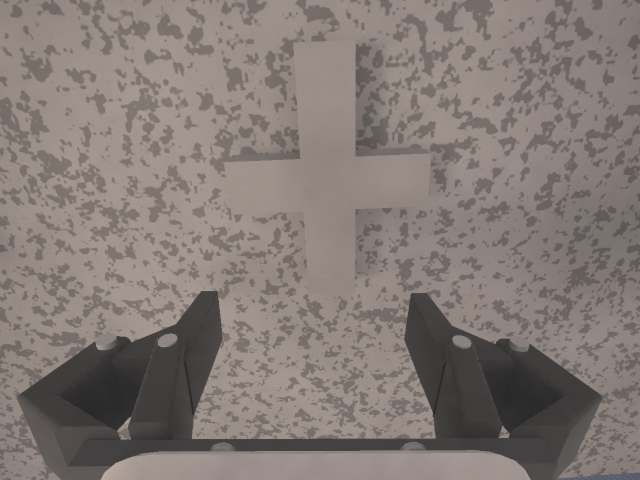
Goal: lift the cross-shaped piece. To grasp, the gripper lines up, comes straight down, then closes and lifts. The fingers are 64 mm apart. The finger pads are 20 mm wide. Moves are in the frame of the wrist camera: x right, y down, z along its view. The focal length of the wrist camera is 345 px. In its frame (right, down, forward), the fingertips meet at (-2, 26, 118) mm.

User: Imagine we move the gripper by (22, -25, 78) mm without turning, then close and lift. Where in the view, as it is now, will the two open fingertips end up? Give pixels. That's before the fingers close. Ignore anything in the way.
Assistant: (298, 241) and (410, 243)

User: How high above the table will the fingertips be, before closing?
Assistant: 7 mm

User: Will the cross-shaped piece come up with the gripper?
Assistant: Yes

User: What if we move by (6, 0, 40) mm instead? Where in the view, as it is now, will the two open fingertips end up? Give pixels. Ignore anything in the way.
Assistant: (258, 296) and (398, 298)

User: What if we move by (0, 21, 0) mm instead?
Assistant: (220, 377) and (407, 377)

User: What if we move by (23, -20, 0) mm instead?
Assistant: (289, 257) and (475, 259)

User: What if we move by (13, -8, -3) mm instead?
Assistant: (256, 293) and (447, 295)

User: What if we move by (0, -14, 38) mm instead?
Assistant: (244, 265) and (386, 267)

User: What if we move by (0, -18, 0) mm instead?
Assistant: (220, 262) and (407, 264)

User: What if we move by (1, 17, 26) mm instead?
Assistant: (240, 342) and (393, 342)
